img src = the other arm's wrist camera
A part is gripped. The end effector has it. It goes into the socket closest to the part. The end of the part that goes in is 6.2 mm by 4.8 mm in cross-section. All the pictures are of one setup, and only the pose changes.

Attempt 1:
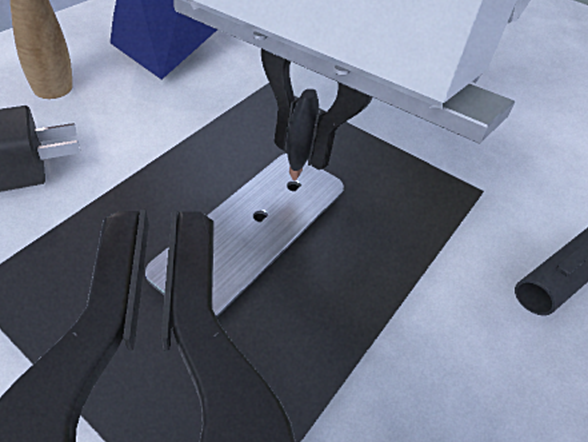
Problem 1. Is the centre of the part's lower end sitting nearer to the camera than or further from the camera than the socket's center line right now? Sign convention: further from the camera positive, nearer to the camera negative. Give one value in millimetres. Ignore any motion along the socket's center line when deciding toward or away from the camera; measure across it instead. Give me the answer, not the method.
-3.7
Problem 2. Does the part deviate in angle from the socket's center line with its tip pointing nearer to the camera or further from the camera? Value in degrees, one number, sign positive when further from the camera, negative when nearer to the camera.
-5.3
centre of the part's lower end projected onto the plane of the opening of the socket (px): (292, 191)

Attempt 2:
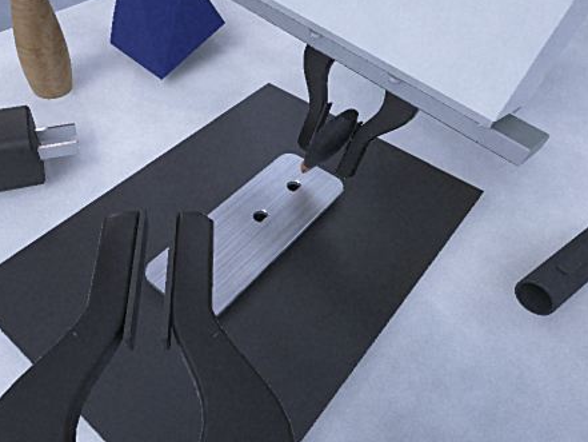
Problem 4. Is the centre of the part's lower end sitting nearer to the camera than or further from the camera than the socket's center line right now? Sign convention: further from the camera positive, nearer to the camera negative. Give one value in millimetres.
5.2
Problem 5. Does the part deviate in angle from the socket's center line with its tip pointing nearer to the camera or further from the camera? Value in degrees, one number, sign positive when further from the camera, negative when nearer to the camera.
9.6
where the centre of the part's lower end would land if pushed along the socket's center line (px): (302, 179)

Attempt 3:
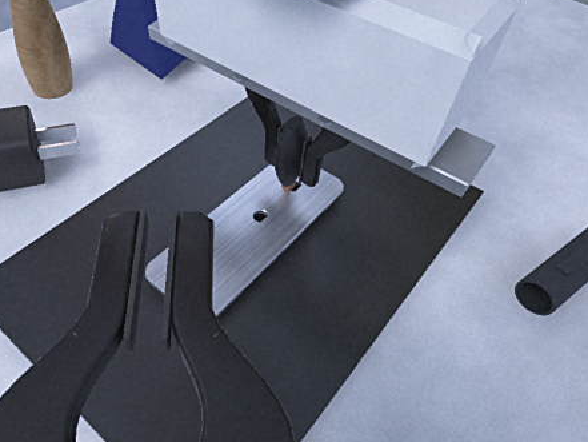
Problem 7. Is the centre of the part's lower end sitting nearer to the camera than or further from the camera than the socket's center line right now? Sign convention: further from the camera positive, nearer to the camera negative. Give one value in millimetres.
-3.9
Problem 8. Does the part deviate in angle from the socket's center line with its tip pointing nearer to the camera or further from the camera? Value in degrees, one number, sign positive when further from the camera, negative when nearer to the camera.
5.8
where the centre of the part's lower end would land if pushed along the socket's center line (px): (288, 191)

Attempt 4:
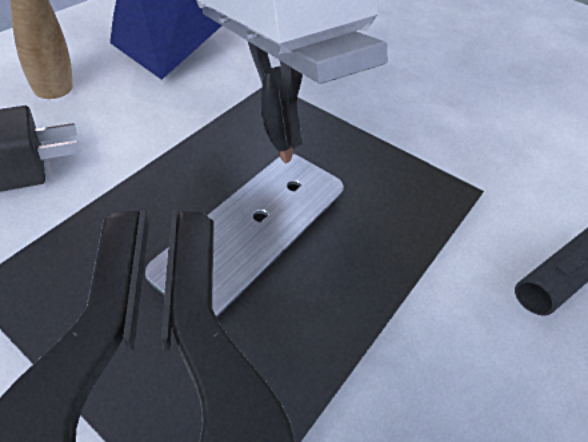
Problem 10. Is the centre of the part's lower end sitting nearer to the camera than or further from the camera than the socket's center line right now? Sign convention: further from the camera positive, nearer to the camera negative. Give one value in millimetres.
1.9
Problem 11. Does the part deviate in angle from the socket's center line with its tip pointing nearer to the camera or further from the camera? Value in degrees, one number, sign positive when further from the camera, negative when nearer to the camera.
-12.1
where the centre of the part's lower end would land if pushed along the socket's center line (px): (284, 181)

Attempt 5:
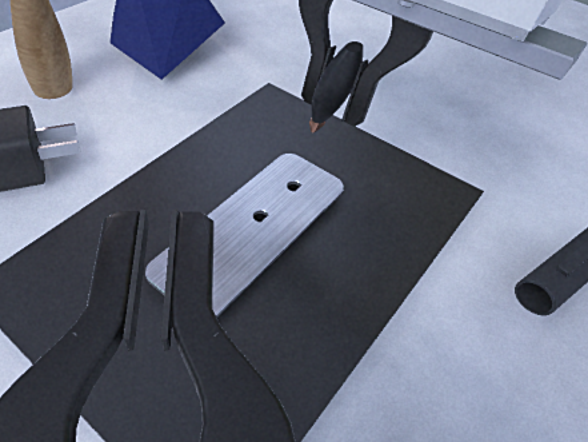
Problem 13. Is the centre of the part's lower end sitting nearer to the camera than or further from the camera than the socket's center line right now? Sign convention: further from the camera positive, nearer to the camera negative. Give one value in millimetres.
4.0
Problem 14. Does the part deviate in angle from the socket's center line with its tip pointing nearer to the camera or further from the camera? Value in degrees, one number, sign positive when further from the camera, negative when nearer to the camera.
3.7
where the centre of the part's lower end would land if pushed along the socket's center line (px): (303, 181)
